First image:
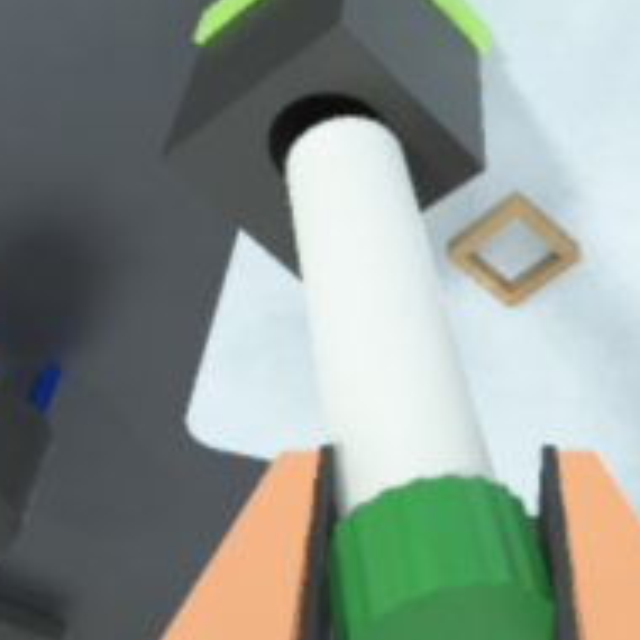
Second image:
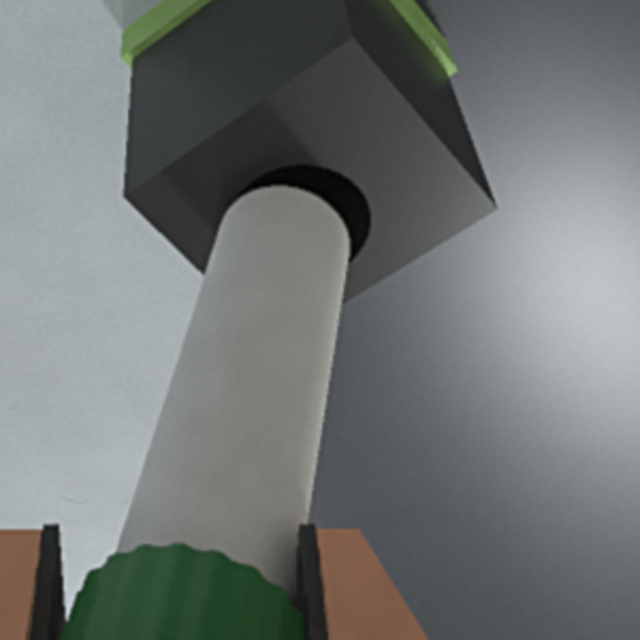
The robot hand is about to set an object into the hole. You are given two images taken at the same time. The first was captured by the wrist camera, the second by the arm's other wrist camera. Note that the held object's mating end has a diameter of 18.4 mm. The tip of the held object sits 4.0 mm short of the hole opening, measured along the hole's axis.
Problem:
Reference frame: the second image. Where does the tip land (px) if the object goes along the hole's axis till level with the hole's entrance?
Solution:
(282, 222)
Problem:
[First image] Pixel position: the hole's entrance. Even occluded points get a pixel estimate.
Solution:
(330, 146)
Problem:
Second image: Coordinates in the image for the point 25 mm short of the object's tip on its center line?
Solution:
(258, 347)
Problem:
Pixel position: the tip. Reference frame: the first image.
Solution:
(344, 161)
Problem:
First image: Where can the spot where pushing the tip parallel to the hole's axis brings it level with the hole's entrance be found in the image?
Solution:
(346, 147)
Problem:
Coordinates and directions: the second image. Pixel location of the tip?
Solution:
(284, 239)
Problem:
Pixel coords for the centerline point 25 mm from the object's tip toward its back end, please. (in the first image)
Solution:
(367, 268)
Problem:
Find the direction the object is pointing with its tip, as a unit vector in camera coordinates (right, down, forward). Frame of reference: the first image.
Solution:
[-0.20, -0.56, 0.80]
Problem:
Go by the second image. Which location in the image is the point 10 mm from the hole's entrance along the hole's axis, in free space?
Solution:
(305, 266)
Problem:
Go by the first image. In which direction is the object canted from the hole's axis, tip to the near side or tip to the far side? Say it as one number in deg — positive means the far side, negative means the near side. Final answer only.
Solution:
-1
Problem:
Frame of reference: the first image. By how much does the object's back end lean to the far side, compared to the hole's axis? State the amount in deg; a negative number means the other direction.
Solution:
+1
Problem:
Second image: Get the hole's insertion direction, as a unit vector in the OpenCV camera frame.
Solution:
[0.00, -0.52, 0.85]
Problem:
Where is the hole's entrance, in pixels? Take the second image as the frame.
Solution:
(299, 224)
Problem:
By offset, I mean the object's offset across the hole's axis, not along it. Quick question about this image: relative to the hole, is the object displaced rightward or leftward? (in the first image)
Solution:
It's displaced rightward.
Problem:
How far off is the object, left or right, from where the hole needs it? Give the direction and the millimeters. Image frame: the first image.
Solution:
2.5 mm right
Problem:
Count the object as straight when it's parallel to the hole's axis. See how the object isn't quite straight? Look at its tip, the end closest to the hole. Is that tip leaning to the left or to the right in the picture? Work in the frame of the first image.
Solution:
Left
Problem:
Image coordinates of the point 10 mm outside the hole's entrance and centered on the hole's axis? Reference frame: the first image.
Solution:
(325, 182)
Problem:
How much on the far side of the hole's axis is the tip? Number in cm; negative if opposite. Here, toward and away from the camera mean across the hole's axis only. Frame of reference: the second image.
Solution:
-0.07
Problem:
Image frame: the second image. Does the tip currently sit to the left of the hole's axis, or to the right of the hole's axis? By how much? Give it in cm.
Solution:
0.24 cm left
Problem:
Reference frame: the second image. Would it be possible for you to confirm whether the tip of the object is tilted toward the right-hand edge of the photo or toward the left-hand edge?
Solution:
It is tilted toward the right-hand edge.
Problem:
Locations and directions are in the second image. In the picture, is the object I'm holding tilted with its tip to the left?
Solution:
No
